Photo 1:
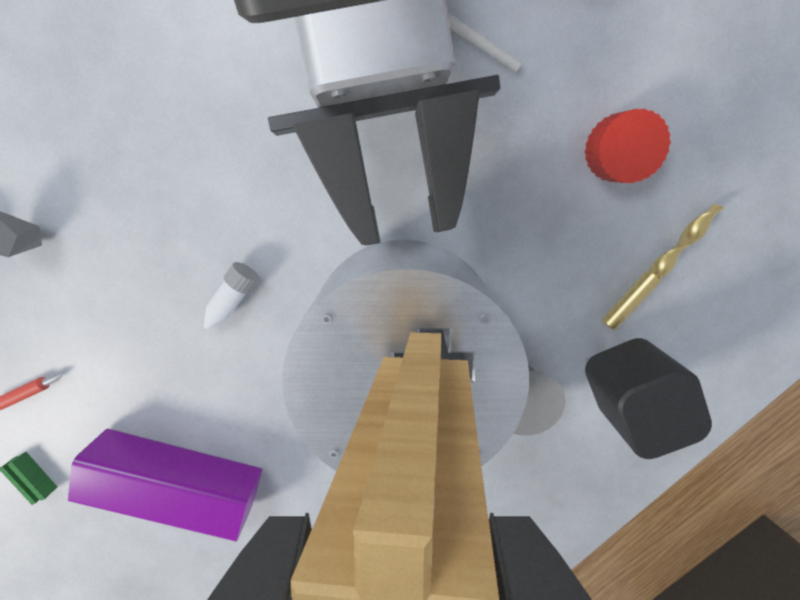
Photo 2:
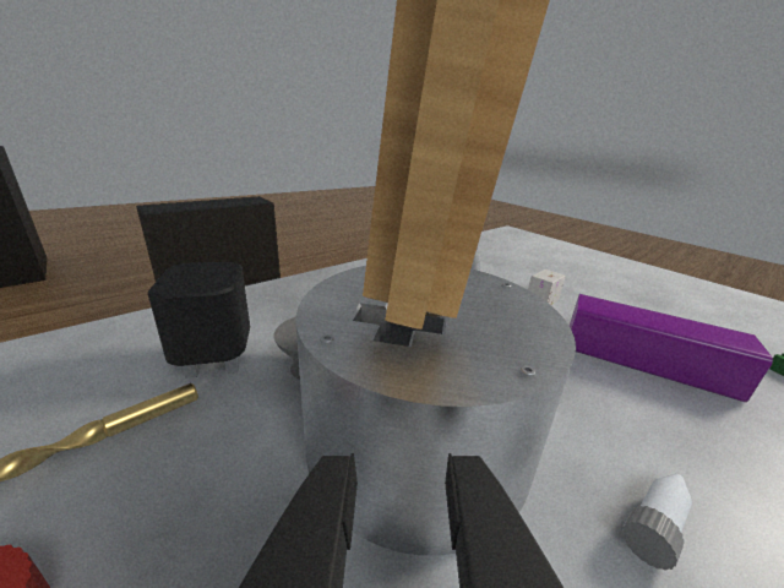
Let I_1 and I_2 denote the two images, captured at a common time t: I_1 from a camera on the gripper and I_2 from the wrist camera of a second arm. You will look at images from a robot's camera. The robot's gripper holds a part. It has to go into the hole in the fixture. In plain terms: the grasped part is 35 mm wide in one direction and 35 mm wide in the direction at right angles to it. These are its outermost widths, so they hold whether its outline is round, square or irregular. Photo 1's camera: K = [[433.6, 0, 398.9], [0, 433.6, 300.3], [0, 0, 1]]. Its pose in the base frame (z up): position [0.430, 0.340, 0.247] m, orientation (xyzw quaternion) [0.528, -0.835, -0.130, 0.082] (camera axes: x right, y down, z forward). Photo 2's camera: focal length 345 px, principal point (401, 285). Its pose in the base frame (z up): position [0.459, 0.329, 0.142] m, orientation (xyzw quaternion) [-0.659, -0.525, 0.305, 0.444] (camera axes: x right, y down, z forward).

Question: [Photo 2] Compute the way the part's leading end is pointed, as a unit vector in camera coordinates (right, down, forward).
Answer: [-0.15, 0.85, 0.51]

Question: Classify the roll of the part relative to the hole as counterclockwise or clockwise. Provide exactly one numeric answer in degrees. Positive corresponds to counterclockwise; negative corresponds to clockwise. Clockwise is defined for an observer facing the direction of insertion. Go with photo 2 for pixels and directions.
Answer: 0

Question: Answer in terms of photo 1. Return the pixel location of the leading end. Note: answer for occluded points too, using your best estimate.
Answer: (425, 372)

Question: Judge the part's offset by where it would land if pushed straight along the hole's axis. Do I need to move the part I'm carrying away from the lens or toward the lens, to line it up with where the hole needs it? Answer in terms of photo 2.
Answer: I need to move it away from the lens.

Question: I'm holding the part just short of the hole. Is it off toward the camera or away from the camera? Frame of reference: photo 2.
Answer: It's off toward the camera.

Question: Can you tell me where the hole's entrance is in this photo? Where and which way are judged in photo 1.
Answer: (433, 367)

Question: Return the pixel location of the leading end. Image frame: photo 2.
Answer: (411, 300)

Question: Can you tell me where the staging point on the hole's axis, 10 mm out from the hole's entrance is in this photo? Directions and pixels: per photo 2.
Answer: (401, 295)

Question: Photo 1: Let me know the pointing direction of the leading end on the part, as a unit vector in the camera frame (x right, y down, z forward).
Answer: [0.11, -0.22, 0.97]

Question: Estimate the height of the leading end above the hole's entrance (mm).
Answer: 9.7 mm

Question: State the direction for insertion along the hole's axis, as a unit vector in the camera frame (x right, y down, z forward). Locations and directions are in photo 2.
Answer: [-0.06, 0.91, 0.42]

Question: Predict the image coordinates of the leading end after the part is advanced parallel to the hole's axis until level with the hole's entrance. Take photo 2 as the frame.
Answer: (409, 322)

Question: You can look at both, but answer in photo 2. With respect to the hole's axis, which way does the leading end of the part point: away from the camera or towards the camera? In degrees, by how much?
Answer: away, 6°

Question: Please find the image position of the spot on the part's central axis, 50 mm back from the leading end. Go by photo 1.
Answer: (417, 432)

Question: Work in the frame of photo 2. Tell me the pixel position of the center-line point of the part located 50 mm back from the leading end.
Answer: (438, 166)

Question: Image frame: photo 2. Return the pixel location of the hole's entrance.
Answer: (399, 317)

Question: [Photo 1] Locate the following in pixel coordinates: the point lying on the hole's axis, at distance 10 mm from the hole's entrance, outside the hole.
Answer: (435, 377)

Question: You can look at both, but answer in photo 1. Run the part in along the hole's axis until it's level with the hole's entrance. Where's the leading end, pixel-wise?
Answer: (423, 361)

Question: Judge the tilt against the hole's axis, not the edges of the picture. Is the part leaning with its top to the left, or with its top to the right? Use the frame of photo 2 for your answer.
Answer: Top to the right

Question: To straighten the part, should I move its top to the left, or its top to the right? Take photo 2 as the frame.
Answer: Top to the left
